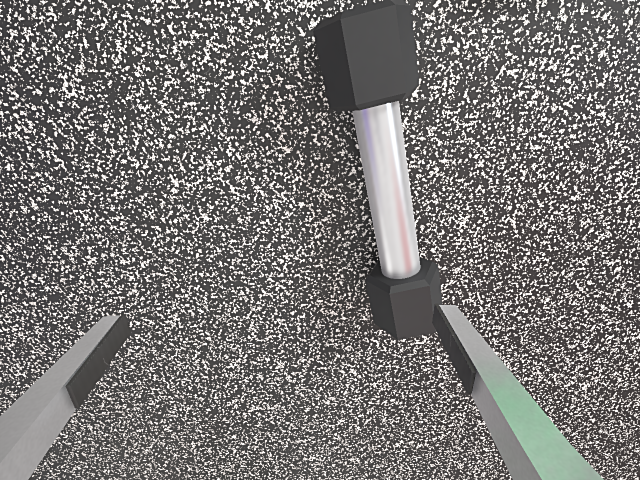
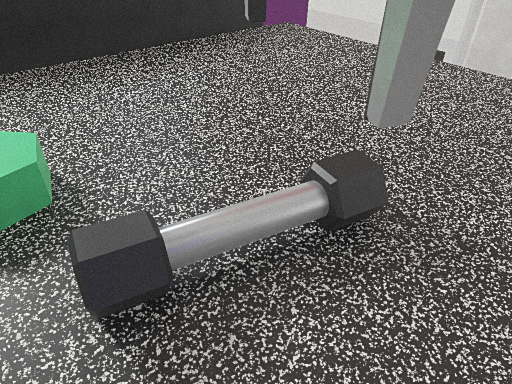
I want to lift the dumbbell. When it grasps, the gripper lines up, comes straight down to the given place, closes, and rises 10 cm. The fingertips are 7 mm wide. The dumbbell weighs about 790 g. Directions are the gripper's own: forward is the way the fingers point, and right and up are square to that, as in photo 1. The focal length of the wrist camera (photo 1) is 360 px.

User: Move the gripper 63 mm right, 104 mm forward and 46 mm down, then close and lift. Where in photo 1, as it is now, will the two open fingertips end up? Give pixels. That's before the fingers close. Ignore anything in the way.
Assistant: (328, 273) and (473, 269)

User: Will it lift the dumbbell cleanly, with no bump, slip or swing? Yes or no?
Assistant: No
